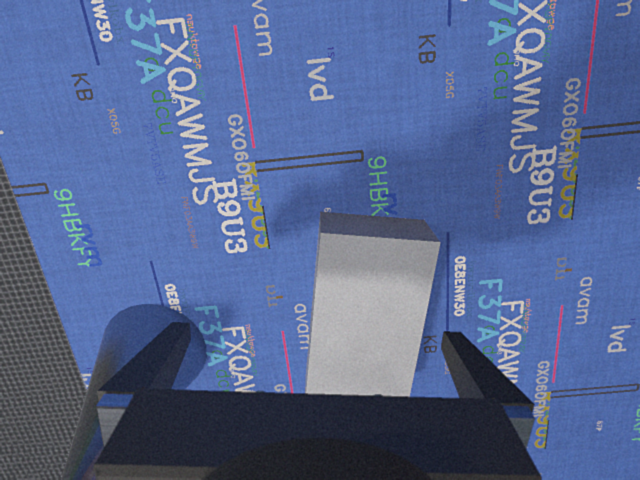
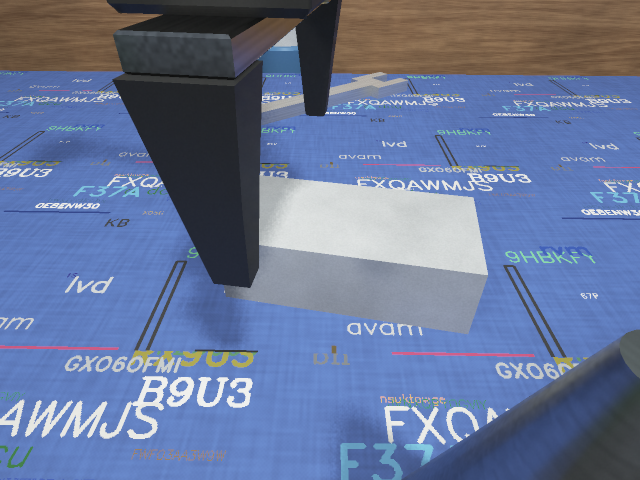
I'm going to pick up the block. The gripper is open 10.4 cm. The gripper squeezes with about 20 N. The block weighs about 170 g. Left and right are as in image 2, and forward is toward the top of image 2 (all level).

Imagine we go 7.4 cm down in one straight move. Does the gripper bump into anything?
Yes.
